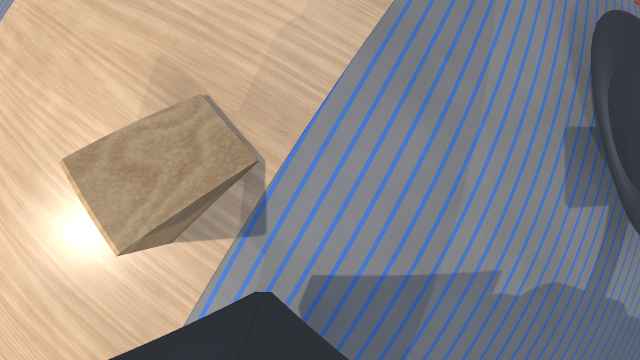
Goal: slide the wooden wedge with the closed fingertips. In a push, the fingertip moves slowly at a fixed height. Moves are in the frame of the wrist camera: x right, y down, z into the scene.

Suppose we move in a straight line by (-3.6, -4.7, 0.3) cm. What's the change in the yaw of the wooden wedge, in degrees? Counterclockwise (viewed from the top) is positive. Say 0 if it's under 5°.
11
